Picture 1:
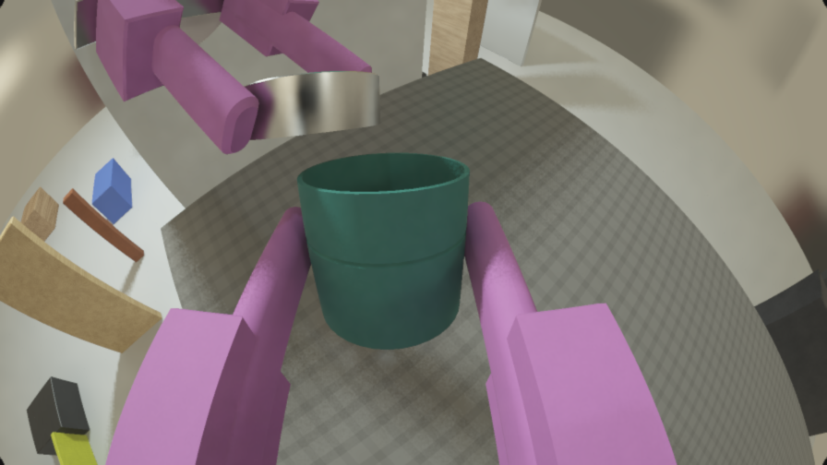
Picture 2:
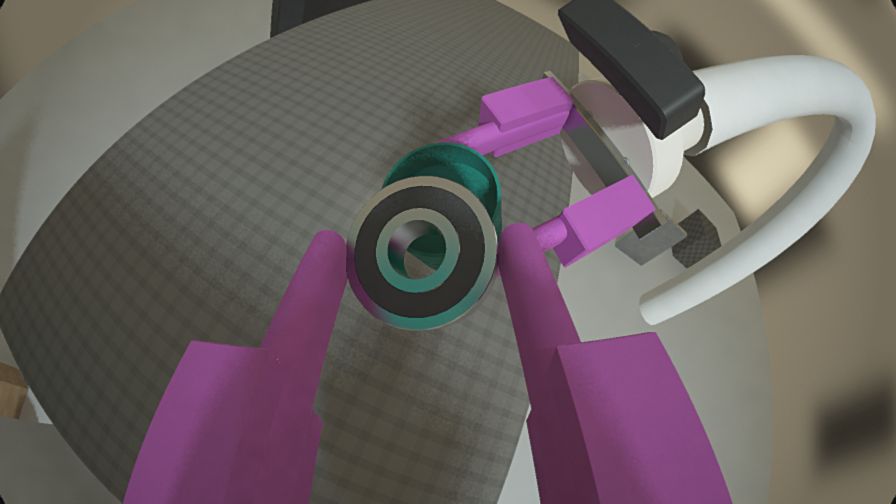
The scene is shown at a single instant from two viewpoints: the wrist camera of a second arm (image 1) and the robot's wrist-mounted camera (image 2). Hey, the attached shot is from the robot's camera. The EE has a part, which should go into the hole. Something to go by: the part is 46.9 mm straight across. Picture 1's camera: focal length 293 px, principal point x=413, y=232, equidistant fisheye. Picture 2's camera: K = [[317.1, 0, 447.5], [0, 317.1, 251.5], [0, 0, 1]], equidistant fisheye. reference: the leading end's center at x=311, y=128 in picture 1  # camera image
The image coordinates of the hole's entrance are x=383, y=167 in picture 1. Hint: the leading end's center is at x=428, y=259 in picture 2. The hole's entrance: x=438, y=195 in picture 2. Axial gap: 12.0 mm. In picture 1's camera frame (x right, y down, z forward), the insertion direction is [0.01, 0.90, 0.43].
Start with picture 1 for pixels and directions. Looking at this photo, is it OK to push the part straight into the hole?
No. Shift the part 22 mm to the right and 18 mm toward the viewer. Then guide it straight in.
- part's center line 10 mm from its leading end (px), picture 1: x=309, y=99
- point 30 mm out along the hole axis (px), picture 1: x=379, y=63
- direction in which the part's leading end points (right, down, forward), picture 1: [0.01, 0.90, 0.43]
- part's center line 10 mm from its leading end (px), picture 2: x=421, y=253
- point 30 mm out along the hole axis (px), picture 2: x=419, y=159
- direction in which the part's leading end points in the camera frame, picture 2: [0.17, 0.21, 0.96]
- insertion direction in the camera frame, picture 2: [0.17, 0.21, 0.96]
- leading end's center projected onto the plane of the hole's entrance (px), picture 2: x=436, y=265
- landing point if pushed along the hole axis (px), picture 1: x=314, y=162
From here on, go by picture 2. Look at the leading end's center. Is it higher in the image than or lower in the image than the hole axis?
lower
